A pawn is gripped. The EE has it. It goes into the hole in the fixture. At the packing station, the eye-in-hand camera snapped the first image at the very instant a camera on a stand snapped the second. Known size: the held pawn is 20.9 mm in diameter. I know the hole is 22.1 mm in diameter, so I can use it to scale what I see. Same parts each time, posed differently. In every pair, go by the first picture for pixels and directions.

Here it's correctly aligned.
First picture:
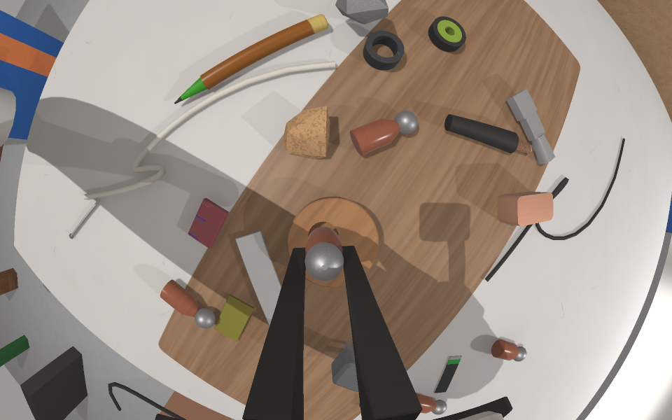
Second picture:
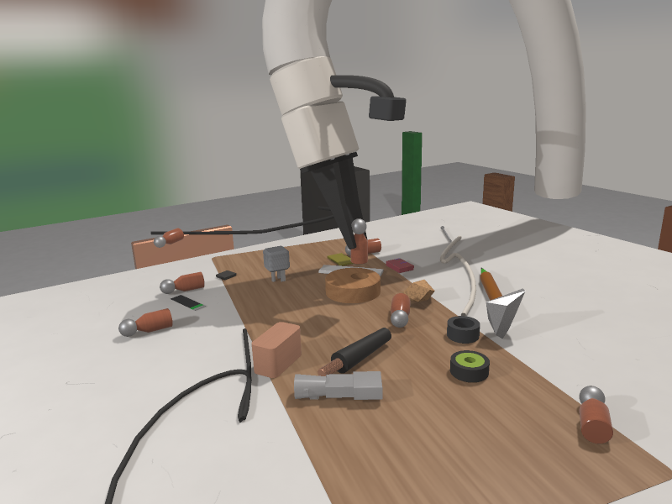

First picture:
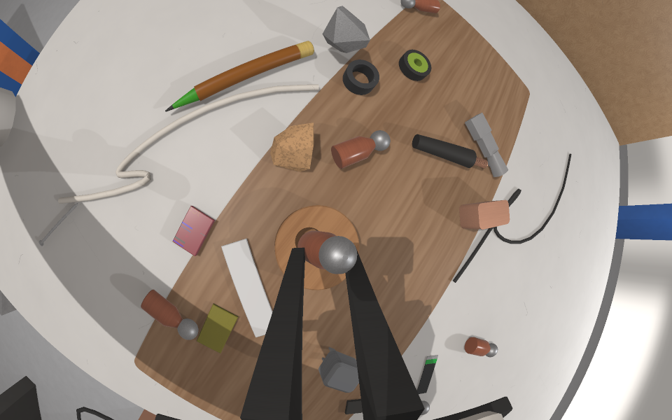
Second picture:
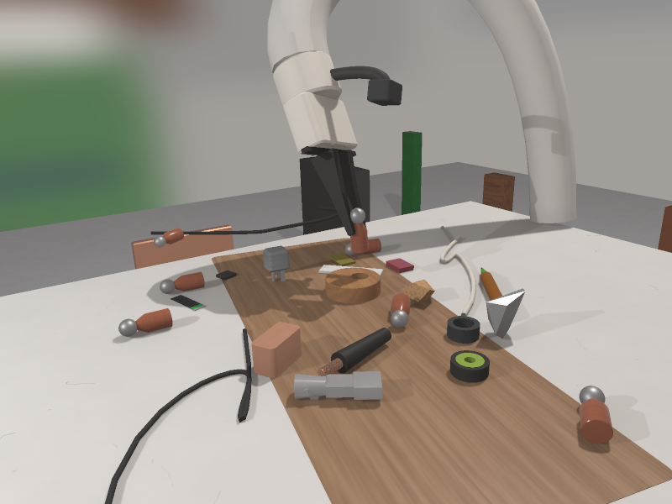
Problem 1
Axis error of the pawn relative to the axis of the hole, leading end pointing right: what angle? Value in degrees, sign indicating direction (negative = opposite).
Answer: -7
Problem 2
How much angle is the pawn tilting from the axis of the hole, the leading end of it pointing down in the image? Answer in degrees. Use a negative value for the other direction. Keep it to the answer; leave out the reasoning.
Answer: 1
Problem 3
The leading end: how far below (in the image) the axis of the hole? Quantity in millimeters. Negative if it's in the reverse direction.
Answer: 0.3
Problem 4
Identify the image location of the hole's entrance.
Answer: (309, 241)
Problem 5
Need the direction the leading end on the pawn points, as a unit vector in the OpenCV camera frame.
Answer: [-0.35, 0.04, 0.94]
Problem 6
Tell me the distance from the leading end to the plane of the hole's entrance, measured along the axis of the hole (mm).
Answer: 33.8 mm

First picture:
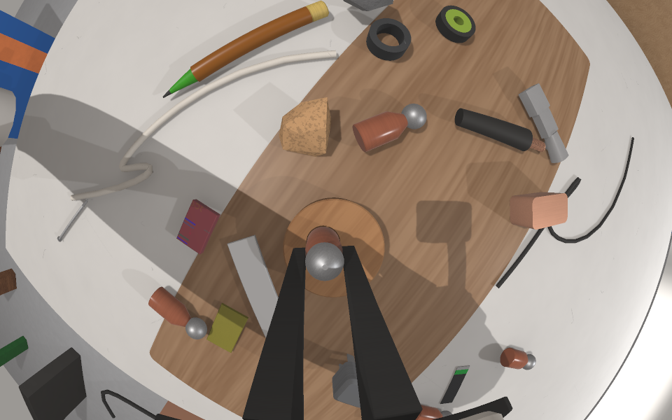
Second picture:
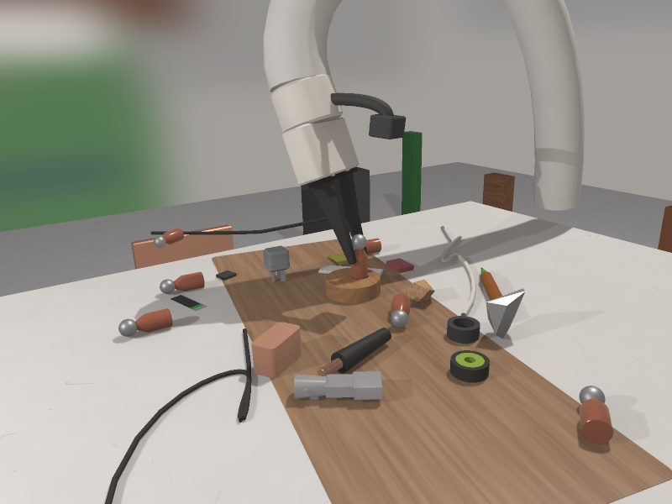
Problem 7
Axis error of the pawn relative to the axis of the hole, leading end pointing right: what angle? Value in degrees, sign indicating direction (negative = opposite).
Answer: -1
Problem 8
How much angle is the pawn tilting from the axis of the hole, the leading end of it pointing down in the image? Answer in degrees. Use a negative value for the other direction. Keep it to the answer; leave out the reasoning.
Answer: 0
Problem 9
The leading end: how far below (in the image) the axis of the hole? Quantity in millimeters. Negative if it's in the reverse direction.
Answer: 0.1
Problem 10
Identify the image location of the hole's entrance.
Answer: (323, 242)
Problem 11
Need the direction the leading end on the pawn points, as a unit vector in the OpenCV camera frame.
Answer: [-0.06, -0.09, 0.99]
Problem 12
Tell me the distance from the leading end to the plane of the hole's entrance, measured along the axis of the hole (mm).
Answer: 0.2 mm
